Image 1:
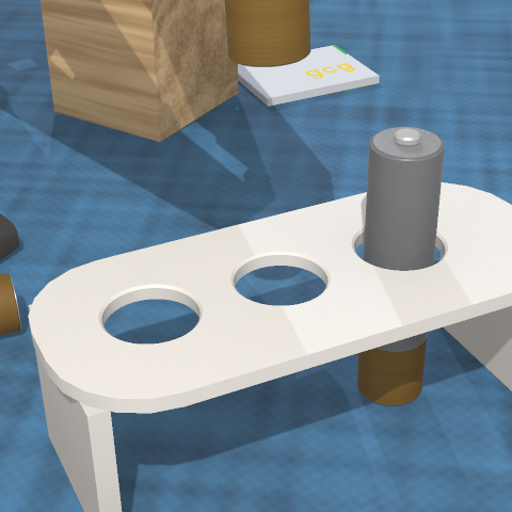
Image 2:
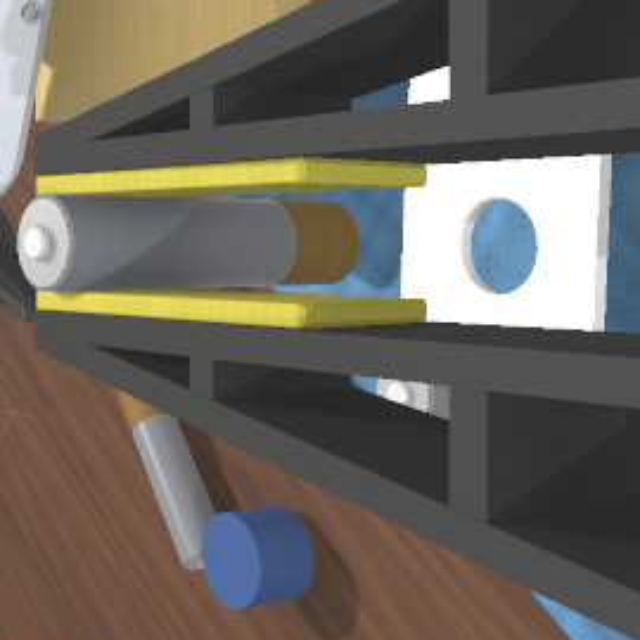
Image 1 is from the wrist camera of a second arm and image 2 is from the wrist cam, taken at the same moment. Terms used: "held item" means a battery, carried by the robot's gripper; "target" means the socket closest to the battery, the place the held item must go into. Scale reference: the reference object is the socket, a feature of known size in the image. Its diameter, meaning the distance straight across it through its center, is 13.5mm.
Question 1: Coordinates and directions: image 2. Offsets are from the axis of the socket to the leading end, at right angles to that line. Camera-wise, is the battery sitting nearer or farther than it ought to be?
nearer

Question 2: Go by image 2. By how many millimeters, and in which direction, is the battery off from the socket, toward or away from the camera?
2.2 mm toward the camera

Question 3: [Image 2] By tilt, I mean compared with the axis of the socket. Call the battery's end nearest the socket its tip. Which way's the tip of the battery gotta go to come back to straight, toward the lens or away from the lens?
Toward

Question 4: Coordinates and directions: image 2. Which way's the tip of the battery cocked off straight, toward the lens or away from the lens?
Away

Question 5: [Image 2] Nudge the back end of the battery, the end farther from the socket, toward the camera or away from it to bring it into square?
Away from it
